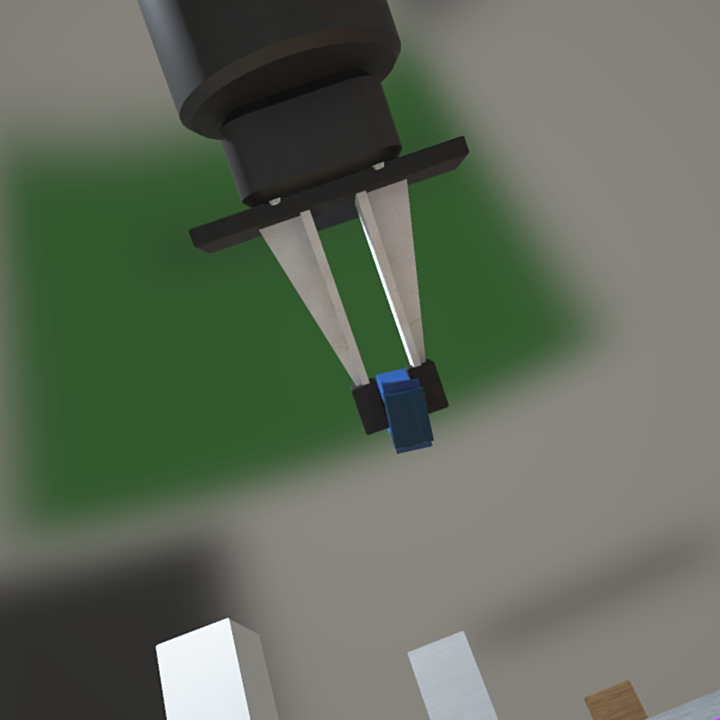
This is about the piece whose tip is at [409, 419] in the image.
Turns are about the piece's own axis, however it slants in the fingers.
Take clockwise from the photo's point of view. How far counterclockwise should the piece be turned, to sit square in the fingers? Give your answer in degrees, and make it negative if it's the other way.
7
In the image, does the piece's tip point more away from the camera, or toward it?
Toward
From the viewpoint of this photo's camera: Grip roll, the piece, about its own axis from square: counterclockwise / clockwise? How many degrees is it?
7° clockwise
